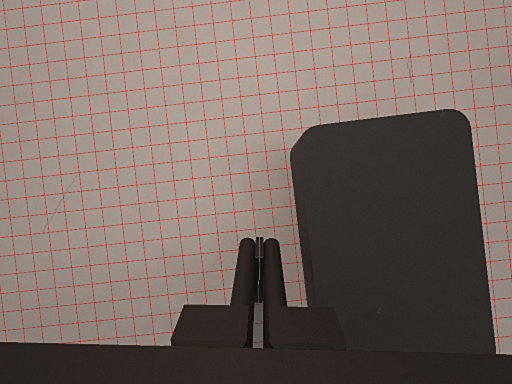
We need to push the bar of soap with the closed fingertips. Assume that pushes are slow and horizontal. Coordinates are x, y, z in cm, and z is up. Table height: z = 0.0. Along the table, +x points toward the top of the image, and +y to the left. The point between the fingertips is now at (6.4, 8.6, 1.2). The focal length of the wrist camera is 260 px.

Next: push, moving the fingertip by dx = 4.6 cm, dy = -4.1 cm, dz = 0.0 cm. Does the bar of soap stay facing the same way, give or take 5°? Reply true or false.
false
